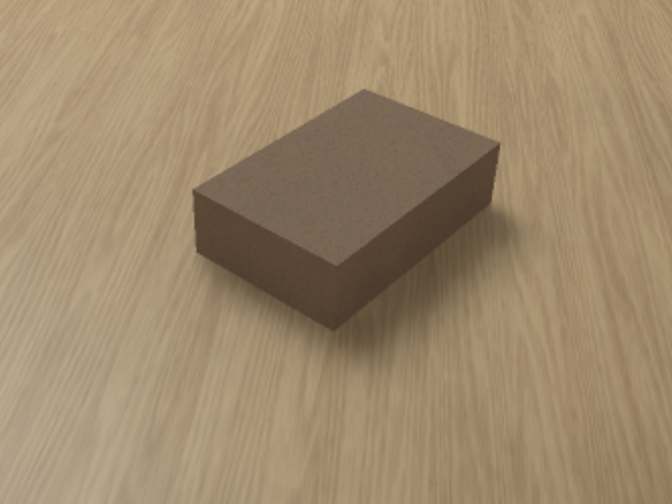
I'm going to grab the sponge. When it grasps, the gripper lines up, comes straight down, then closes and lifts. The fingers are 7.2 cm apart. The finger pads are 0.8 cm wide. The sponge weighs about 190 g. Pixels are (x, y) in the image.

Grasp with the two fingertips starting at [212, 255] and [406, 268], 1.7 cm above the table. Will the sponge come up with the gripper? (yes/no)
no
